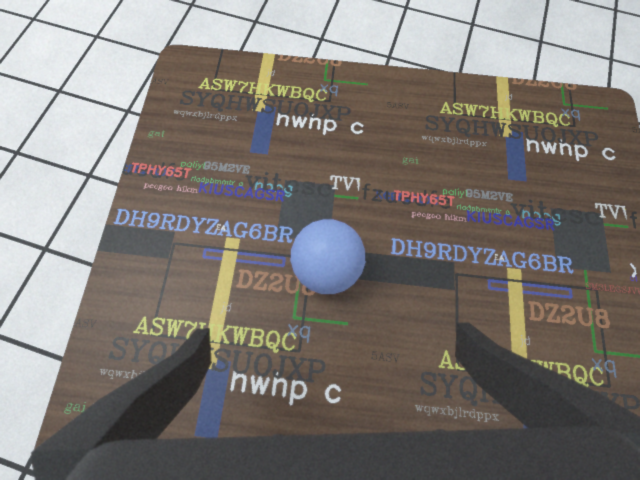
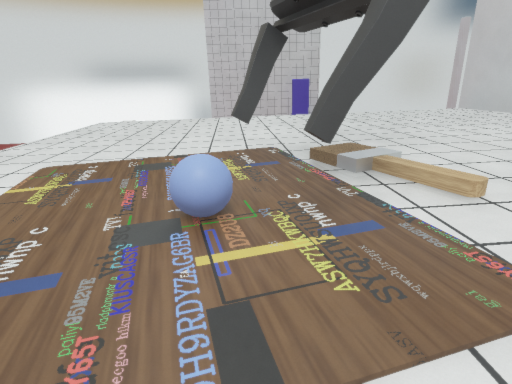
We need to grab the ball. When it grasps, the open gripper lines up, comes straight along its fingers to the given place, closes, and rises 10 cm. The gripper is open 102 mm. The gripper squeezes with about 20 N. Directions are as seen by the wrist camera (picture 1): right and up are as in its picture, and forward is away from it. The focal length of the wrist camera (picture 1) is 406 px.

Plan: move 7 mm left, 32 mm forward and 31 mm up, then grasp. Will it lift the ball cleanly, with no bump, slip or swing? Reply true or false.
false
